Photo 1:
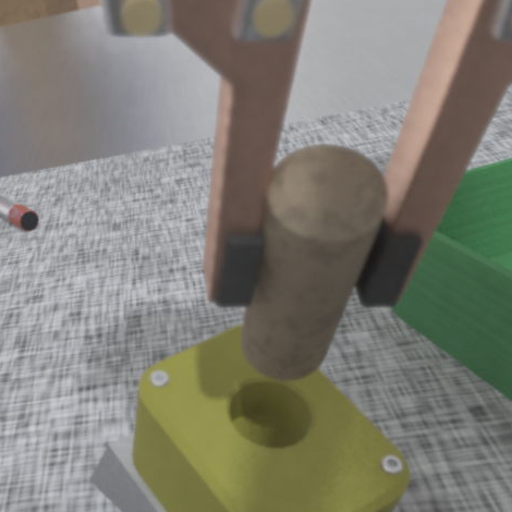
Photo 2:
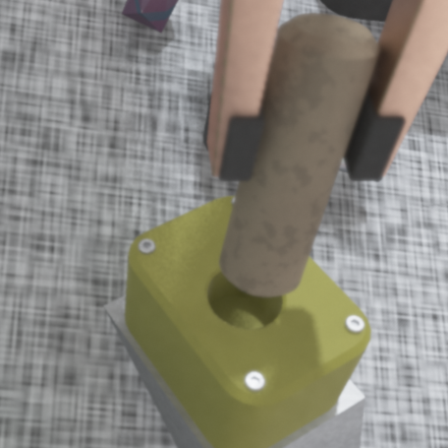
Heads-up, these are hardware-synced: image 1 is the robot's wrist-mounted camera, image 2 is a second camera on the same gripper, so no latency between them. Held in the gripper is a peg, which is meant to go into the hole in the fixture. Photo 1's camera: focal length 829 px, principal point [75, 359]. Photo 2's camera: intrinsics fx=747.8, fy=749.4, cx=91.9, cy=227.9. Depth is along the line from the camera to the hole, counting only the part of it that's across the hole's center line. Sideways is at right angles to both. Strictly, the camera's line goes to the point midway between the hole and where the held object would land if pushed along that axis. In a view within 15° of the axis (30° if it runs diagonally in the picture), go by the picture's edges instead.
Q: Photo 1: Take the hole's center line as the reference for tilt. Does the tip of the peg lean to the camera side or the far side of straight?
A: It leans to the far side, by 15.9°.

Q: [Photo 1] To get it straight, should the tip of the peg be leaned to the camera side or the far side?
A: Lean it 15.9° to the camera side.

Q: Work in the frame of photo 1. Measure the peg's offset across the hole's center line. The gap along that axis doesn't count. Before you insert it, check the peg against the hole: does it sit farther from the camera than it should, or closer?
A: Farther

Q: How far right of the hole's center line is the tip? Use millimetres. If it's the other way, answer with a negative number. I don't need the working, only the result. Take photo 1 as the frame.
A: -1.5

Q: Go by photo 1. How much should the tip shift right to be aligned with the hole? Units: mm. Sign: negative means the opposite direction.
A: 1.5
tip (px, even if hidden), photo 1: [282, 345]
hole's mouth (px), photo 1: [270, 411]
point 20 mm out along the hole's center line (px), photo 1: [290, 349]
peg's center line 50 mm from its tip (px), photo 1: [326, 195]
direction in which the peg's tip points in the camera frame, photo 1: [0.10, 0.42, 0.90]
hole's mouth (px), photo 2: [245, 295]
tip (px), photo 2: [257, 276]
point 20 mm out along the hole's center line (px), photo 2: [260, 239]
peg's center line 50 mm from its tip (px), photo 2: [326, 44]
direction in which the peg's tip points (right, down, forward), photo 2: [-0.10, 0.81, 0.58]
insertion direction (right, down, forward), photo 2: [0.00, 0.64, 0.77]
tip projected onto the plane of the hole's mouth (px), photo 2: [246, 315]
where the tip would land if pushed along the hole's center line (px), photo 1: [269, 390]

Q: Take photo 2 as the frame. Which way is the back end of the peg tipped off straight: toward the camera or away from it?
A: The back end is tipped away from the camera.

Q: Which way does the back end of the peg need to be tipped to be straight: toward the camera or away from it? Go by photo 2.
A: The back end needs to be tipped toward the camera.

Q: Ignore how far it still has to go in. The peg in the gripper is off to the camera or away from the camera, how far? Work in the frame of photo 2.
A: To the camera, 5.3 mm.

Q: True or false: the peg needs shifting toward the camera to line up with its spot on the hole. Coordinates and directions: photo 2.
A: False
